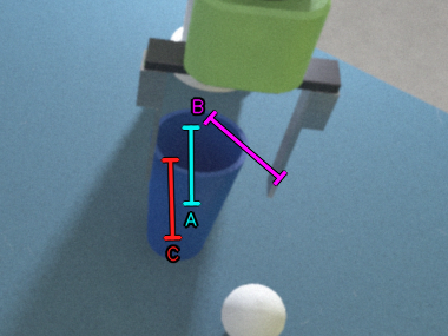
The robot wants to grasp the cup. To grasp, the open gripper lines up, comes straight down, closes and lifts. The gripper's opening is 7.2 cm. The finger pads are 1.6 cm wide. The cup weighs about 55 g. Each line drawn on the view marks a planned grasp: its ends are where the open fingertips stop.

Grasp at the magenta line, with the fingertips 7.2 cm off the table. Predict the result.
The fingers miss it, and close on air.
